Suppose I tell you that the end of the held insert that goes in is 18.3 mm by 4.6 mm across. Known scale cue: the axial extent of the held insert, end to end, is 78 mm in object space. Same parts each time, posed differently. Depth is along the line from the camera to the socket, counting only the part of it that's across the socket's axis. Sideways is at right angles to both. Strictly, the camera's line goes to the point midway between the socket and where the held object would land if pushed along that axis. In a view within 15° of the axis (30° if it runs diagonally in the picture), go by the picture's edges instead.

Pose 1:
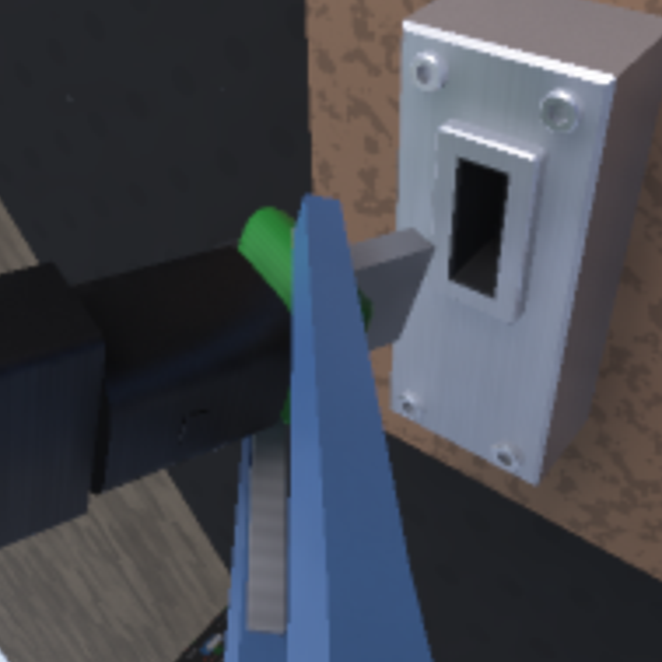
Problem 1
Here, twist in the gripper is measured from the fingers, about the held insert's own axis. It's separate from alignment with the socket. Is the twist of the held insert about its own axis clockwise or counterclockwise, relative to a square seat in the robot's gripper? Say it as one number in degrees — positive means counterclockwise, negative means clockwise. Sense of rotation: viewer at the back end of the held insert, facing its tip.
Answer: 1.0

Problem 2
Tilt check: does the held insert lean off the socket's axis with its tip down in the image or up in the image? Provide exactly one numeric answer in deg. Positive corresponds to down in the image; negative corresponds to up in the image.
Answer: 18.8

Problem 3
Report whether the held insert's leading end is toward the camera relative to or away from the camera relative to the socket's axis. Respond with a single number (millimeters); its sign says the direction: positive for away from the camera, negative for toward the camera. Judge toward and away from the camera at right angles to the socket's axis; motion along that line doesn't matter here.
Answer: 8
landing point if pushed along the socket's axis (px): (444, 251)
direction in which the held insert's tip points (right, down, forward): [0.81, -0.25, 0.53]

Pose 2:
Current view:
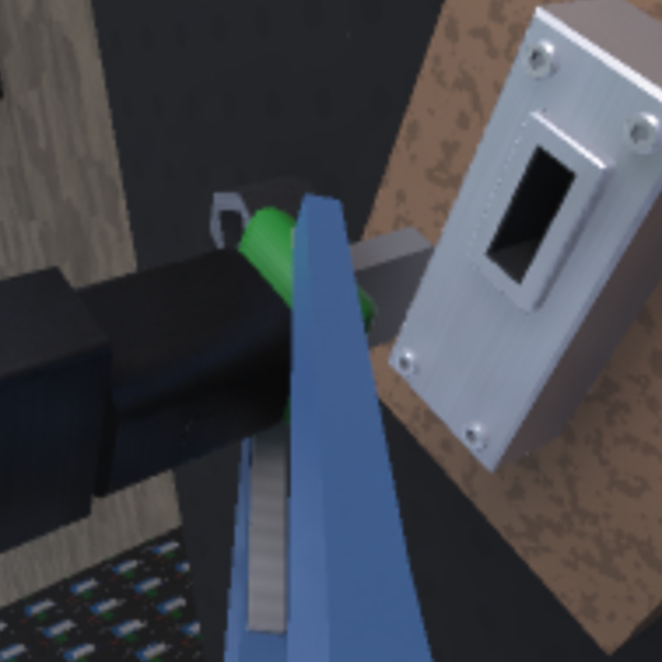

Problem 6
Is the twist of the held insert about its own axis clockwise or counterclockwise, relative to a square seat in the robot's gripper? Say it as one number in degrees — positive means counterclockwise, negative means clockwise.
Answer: 0.0

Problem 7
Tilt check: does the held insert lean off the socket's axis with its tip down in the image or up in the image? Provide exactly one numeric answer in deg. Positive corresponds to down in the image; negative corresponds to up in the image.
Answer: 0.1

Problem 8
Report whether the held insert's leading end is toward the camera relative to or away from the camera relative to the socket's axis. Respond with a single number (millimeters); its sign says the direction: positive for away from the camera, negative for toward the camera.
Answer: 5
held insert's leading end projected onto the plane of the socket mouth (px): (513, 246)
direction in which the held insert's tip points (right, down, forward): [0.80, -0.26, 0.54]
